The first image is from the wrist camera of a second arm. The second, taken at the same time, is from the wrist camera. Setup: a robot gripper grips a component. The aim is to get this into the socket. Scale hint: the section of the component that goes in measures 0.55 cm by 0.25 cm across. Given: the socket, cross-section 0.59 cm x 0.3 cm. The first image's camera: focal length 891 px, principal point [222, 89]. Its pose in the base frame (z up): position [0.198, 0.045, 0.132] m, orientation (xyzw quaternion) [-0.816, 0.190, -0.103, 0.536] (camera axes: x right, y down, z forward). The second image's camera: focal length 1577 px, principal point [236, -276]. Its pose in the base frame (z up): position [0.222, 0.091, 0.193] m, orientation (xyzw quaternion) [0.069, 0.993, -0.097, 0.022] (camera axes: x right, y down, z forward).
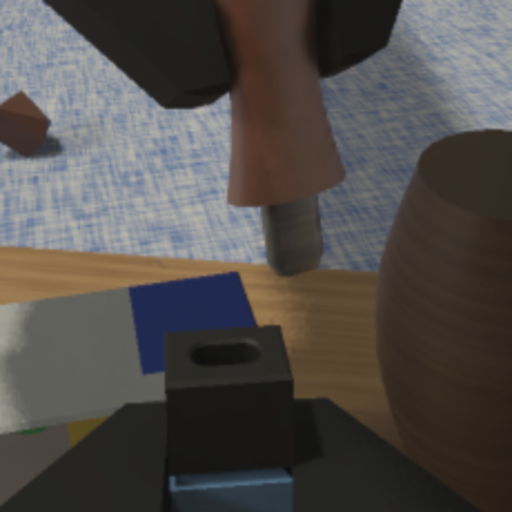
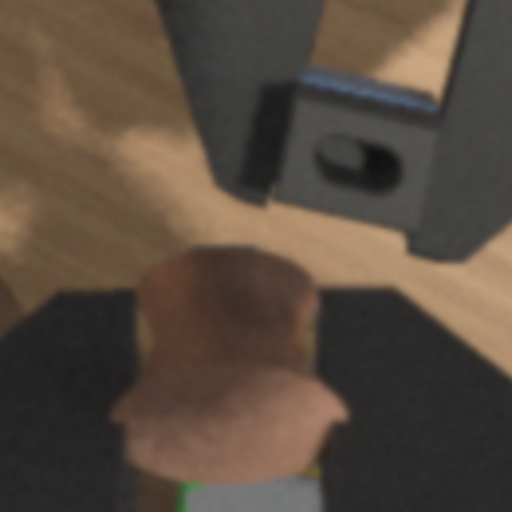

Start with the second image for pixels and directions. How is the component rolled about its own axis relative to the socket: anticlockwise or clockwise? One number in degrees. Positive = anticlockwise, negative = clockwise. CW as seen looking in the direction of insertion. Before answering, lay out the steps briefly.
Across its tip, its midline runs from [195, 258] to [257, 257]
Matched to the socket, that would run from [196, 251] to [256, 264]
So it's rolled about 13° anticlockwise
=> 13
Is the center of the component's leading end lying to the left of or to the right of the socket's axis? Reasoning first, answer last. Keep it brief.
Tip at [226, 258], socket at [357, 165]
Gap along the axis ≈ 3.2 mm
Pushed straight in, it lands at [230, 248]
Its miss has a component of 126.8 px to the left
Scale that way ≈ 14.47 px/mm
Offset = 126.8 / 14.47 = 8.8 mm
=> left
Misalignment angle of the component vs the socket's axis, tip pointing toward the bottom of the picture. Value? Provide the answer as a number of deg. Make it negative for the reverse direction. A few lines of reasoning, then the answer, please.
Tip at [226, 258]
30 mm back along its center line: [228, 420]
If it were straight, that would be at [166, 389]
The difference has a component of 31.0 px toward the bottom of the picture
At about 21.7 px/mm, that's 31.0 / 21.7 = 1.4 mm
Its back end leans asin(1.4 / 30) = 3° that way, so its tip points toward the top of the picture
=> -3
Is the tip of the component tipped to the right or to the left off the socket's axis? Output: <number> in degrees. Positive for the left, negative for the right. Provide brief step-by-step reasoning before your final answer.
Tip at [226, 258]
30 mm back along its center line: [228, 420]
If it were straight, that would be at [166, 389]
The difference has a component of 61.6 px to the right
At about 20.62 px/mm, that's 61.6 / 20.62 = 3.0 mm
Its back end leans asin(3.0 / 30) = 6° that way, so its tip points to the left
=> 6
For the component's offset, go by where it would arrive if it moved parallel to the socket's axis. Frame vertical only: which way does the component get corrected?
Toward the top
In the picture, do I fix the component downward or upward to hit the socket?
Fix it upward in the picture.
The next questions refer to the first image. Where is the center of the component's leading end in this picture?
[297, 268]
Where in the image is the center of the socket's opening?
[225, 351]
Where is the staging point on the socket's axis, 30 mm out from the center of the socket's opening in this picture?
[216, 12]
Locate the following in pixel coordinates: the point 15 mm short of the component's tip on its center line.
[278, 119]
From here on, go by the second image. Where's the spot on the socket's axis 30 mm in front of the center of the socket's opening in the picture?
[348, 256]
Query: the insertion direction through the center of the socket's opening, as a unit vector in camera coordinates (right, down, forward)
[0.09, 0.12, 0.99]
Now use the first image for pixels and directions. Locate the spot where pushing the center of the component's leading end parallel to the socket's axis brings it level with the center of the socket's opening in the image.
[296, 298]
